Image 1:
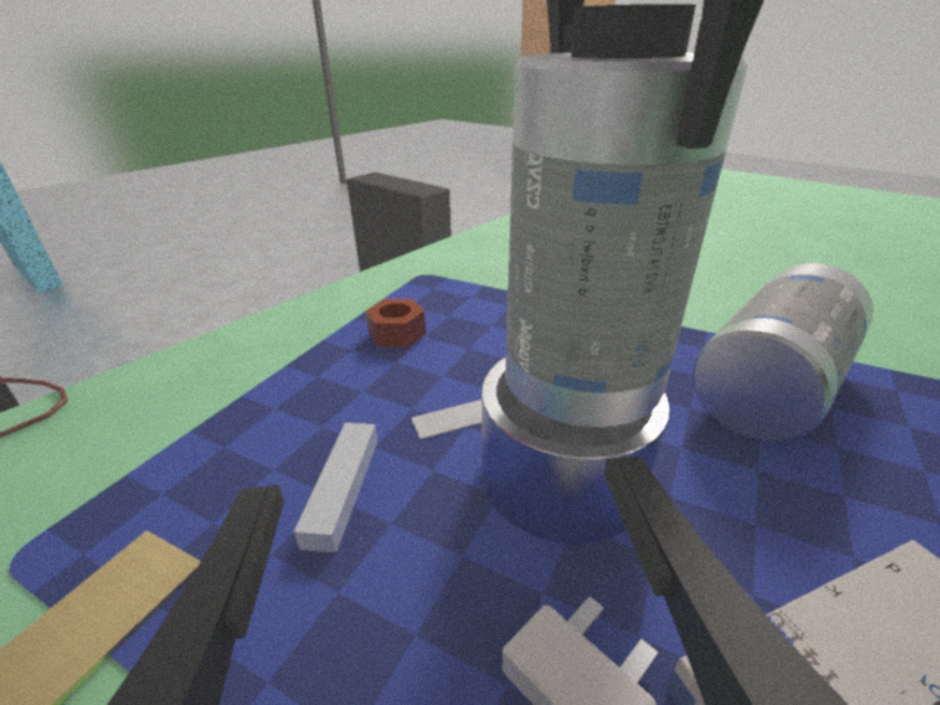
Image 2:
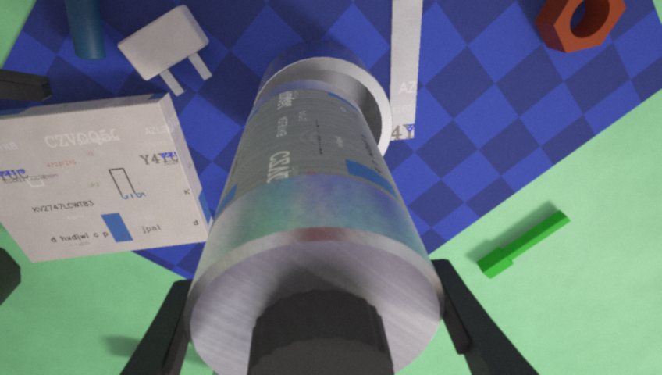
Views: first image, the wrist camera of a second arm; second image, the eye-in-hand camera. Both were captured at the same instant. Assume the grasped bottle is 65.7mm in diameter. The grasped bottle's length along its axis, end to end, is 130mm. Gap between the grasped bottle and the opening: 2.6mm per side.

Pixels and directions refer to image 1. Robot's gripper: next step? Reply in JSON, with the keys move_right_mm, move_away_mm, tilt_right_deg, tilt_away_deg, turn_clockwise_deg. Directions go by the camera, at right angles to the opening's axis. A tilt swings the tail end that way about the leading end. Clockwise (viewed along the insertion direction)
{"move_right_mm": -3.2, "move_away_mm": 9.3, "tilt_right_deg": 0, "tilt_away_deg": 0, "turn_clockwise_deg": 0}
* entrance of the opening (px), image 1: [572, 392]
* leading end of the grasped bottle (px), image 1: [582, 378]
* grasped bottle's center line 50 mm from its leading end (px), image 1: [597, 269]
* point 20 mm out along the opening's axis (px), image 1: [577, 356]
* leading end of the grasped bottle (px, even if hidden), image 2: [307, 139]
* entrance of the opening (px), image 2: [322, 131]
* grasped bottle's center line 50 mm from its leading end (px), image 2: [310, 189]
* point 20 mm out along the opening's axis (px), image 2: [325, 146]
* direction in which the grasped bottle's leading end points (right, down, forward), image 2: [-0.08, -0.53, 0.84]
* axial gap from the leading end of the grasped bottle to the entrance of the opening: 15 mm
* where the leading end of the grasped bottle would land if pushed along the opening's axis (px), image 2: [306, 128]
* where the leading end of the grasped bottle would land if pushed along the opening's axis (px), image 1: [578, 406]

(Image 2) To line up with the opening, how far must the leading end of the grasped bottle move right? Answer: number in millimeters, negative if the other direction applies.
9

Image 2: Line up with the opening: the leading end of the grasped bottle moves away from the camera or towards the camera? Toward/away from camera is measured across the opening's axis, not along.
away
